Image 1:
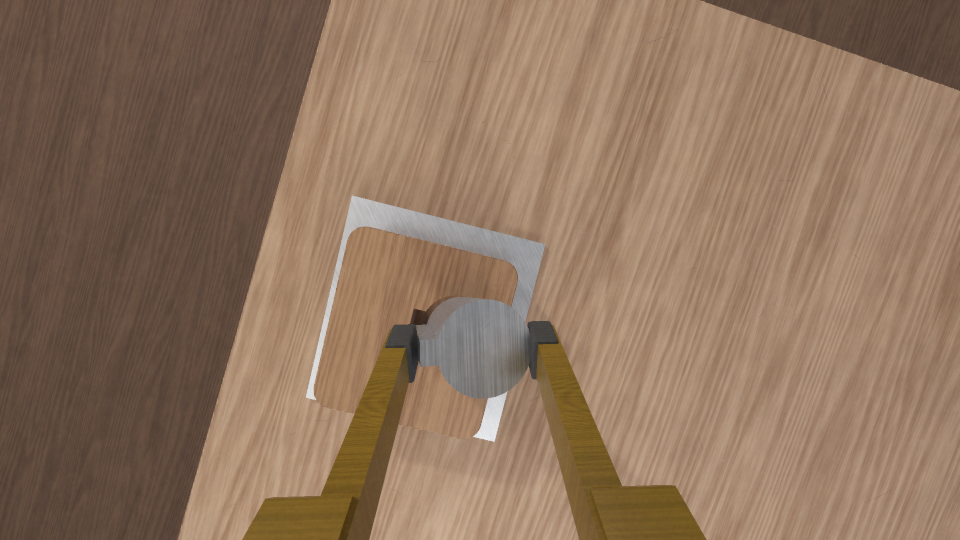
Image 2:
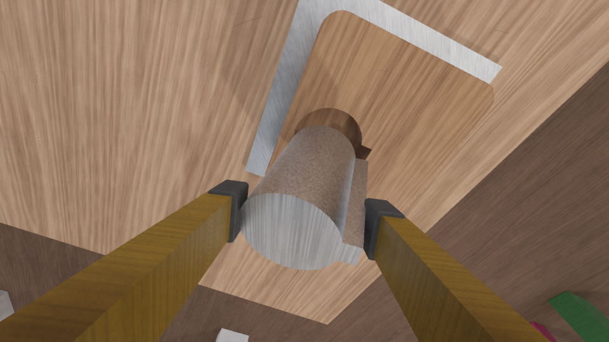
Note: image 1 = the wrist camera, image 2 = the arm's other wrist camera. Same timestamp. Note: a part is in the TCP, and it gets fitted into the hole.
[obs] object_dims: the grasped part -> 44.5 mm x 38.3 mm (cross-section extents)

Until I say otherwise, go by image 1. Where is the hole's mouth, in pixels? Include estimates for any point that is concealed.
(455, 331)
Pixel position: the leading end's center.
(460, 331)
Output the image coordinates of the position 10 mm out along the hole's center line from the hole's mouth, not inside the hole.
(454, 335)
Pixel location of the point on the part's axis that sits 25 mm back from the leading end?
(469, 337)
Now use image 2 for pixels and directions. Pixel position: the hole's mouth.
(326, 142)
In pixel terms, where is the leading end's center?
(320, 157)
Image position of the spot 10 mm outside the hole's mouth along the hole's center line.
(327, 149)
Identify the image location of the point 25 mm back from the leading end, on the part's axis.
(309, 183)
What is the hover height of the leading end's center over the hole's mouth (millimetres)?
15.7
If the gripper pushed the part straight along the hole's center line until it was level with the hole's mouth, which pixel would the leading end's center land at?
(320, 146)
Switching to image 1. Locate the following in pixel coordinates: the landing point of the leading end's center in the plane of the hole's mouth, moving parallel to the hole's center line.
(462, 325)
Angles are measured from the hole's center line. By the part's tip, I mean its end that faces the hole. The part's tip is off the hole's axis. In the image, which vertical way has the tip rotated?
Down
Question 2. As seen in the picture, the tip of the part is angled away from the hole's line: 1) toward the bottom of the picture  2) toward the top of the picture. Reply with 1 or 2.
1
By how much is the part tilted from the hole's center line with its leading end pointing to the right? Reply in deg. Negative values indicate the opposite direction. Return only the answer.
-12
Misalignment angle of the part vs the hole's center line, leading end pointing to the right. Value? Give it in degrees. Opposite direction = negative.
-12
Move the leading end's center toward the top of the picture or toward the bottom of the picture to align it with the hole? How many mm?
3.3 mm down
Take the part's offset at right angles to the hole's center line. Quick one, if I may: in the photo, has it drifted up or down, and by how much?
Up, 3.3 mm
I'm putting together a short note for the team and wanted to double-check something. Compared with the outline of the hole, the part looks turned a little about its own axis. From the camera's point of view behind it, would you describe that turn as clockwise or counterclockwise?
Counterclockwise
